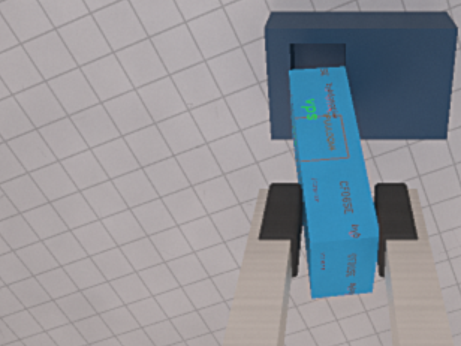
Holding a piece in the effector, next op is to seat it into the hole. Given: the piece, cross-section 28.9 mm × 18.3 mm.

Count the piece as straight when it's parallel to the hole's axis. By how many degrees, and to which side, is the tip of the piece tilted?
9° to the left

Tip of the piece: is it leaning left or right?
Left.

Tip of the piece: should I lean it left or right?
Right.

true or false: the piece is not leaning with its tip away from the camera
true
